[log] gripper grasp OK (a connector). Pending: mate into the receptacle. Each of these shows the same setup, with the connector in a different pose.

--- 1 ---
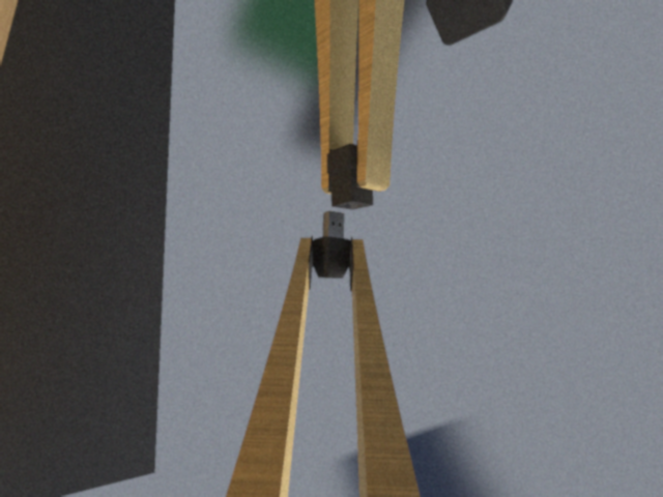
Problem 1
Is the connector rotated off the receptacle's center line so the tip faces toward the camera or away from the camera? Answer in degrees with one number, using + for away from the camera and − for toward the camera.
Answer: +3

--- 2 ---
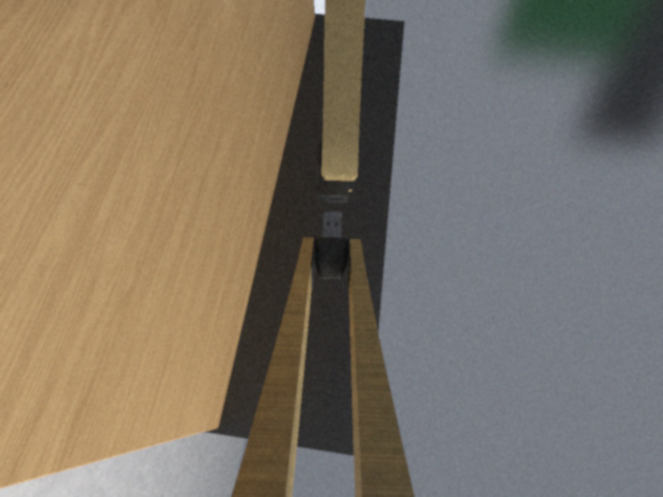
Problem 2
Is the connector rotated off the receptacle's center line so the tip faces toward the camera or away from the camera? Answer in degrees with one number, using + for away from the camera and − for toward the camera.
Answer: 0

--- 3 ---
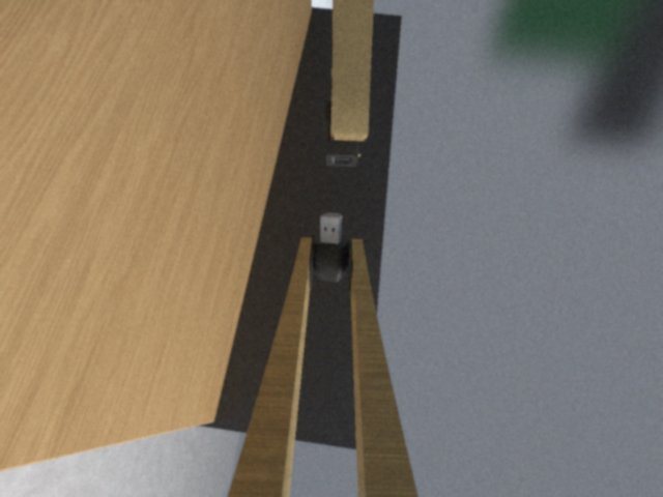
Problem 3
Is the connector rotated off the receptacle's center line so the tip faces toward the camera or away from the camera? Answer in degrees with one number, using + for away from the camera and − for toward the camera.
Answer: -24
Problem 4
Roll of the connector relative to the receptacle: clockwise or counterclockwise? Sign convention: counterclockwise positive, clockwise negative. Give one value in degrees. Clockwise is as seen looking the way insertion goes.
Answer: +18
